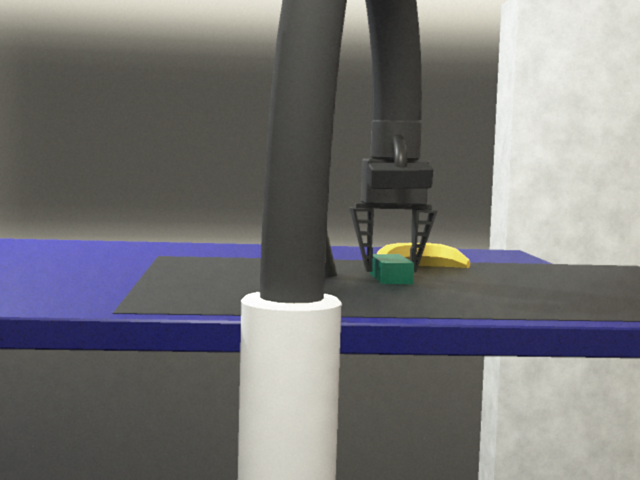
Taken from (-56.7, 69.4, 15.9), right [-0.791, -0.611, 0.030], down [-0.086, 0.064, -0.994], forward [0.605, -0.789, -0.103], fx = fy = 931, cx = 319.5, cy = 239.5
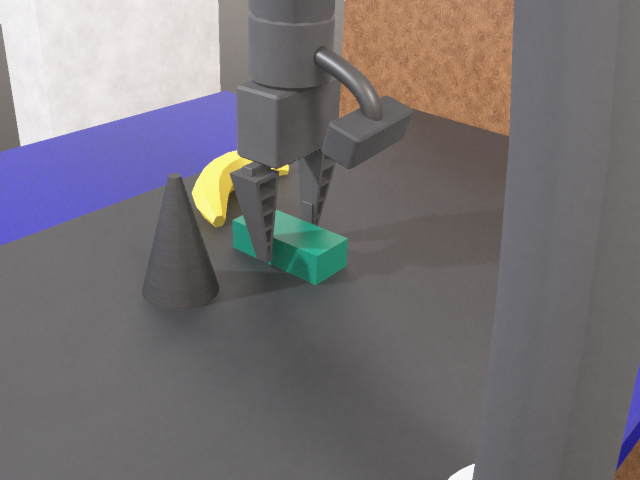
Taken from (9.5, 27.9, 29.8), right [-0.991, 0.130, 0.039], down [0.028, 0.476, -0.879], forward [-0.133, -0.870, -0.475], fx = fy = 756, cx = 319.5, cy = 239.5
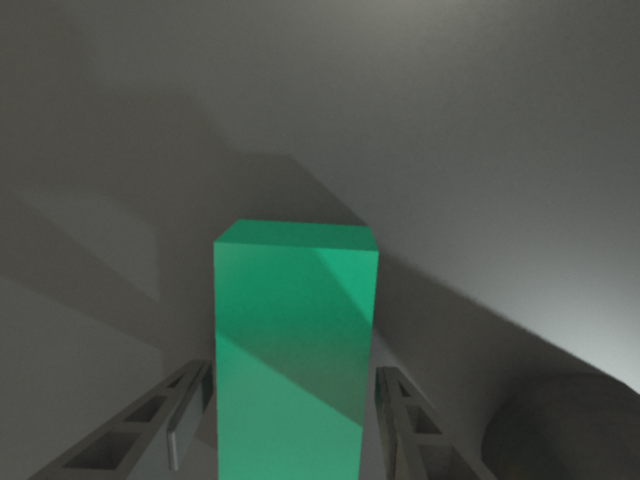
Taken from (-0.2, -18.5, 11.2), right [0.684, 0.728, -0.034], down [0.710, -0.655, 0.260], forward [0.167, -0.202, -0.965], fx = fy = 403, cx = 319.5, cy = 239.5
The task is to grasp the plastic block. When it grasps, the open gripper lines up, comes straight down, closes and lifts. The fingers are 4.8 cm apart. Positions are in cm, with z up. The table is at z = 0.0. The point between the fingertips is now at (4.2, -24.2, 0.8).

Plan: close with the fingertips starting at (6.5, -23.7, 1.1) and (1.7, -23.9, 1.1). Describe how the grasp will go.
A finger hits the plastic block on the way in.
